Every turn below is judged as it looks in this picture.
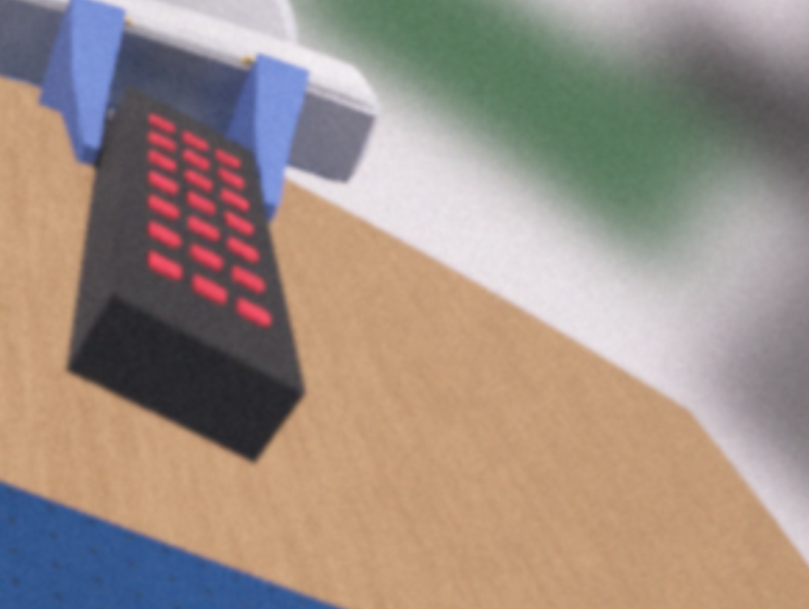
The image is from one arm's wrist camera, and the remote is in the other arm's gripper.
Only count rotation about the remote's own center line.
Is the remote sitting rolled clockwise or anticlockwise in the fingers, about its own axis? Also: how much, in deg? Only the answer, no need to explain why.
11° clockwise

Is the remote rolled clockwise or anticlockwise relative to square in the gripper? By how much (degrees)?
11° clockwise
